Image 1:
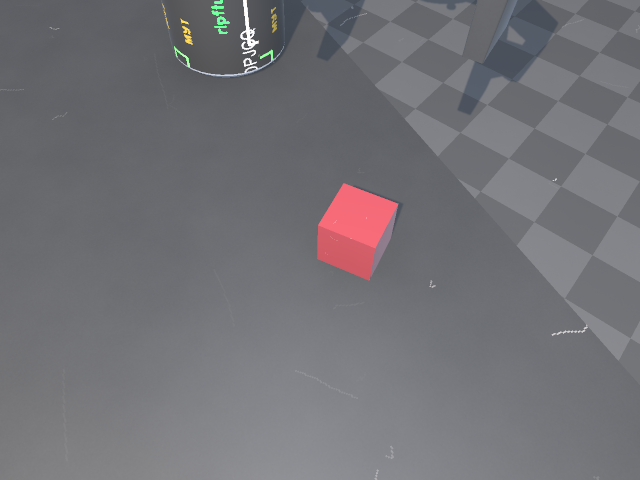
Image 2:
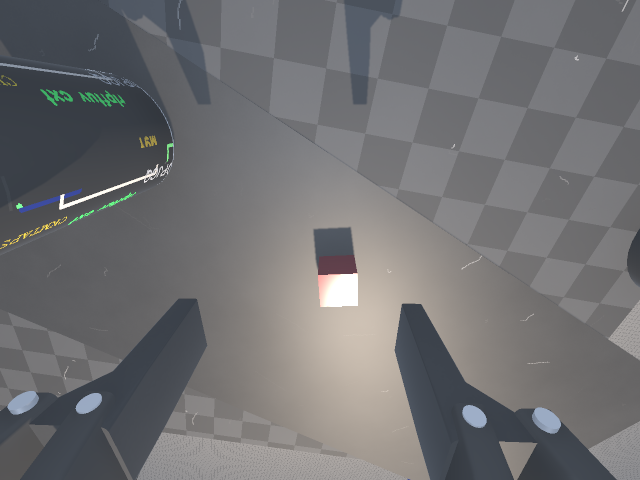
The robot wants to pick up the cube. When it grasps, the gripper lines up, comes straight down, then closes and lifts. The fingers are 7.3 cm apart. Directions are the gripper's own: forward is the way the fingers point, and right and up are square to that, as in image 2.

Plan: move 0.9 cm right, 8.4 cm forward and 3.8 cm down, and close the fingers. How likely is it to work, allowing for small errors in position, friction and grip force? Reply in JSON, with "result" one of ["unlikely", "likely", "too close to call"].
{"result": "likely"}

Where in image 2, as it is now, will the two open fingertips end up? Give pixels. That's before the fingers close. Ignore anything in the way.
(272, 284) and (377, 286)

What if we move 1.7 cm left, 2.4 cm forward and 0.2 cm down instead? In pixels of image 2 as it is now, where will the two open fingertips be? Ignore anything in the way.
(188, 290) and (347, 293)

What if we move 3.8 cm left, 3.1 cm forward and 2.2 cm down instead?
(161, 313) and (304, 317)

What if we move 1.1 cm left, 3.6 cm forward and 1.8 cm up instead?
(204, 239) and (361, 242)

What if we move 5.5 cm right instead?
(349, 327) and (550, 332)
